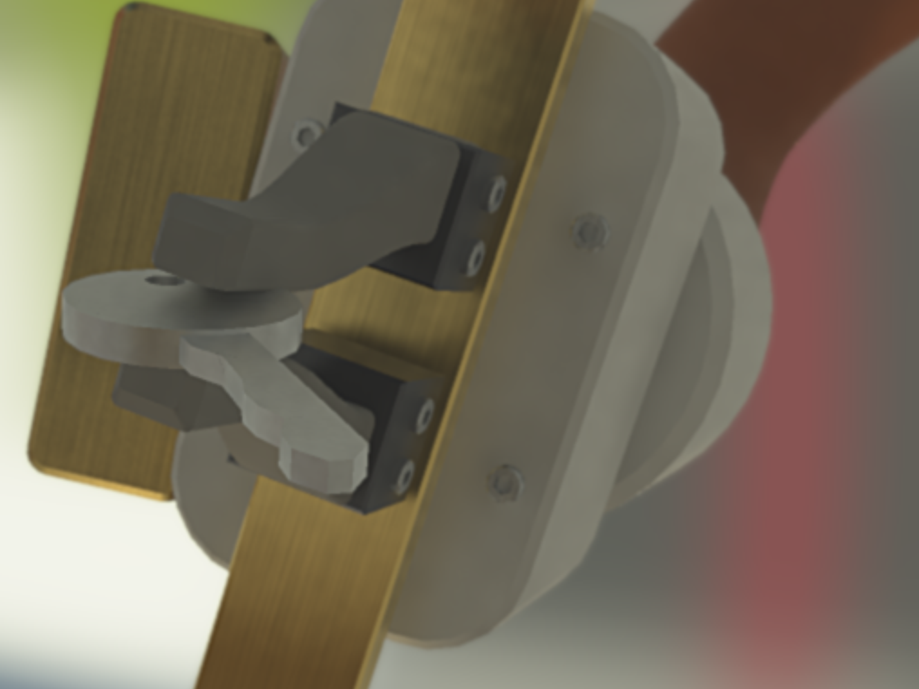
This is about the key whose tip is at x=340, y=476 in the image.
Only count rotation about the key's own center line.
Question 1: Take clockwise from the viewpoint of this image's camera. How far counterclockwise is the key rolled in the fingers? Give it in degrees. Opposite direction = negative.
16

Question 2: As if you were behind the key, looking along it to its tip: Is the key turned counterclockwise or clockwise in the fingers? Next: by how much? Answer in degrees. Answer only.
16° clockwise
